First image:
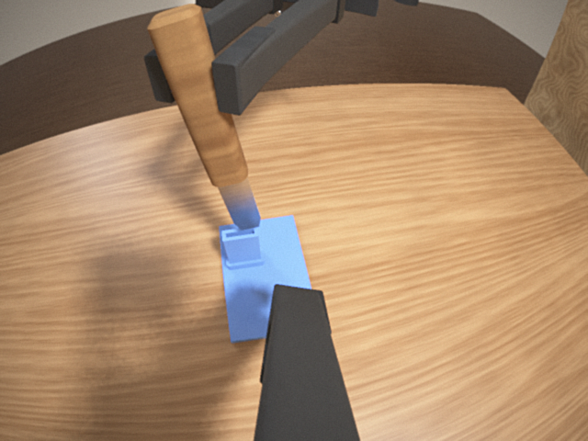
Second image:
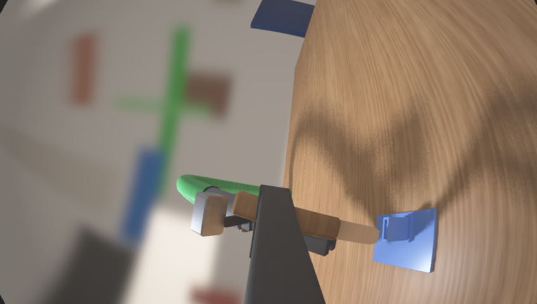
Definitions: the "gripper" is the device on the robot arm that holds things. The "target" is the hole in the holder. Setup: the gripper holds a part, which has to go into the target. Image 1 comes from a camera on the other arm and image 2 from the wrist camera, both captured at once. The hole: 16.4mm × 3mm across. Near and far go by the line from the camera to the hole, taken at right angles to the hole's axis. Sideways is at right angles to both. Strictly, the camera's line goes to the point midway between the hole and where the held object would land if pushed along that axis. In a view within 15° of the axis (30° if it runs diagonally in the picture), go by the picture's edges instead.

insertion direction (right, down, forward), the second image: [0.98, 0.17, 0.07]

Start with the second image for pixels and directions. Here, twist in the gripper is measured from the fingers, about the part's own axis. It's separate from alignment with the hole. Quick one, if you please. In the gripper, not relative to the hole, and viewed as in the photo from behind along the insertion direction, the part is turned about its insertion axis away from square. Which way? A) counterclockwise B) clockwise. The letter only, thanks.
A
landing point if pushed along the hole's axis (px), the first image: [251, 234]
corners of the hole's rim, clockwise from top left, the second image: [384, 219], [387, 219], [385, 239], [383, 238]
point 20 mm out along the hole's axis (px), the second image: [366, 229]
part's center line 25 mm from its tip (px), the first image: [239, 199]
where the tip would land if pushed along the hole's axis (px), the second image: [383, 236]

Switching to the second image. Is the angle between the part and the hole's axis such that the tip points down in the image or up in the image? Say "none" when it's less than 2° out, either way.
down

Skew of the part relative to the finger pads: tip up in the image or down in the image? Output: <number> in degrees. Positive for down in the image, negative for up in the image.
8
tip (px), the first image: [250, 228]
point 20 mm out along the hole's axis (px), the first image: [235, 211]

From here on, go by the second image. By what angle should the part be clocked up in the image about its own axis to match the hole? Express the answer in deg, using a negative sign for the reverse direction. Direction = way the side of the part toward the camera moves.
2

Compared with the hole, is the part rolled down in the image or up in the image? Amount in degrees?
2° down
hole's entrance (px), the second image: [385, 229]
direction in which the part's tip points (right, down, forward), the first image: [0.11, 0.57, 0.81]
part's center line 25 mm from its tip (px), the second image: [354, 232]

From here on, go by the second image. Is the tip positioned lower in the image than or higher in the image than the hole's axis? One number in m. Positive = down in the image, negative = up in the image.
0.006

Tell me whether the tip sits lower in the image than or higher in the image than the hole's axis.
lower
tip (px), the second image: [378, 236]
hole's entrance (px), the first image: [240, 233]
